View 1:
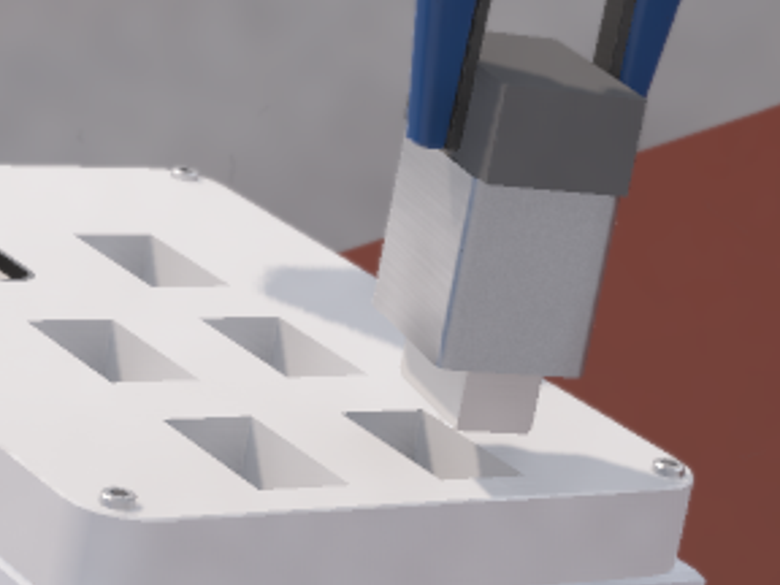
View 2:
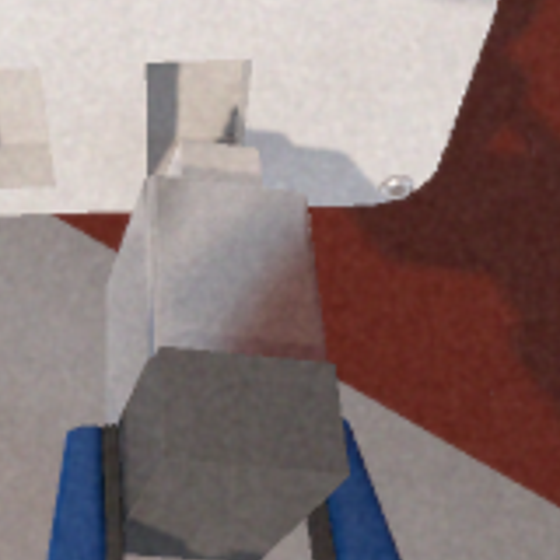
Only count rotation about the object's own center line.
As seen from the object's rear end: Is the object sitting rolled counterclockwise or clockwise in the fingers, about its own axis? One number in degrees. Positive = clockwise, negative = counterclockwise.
13
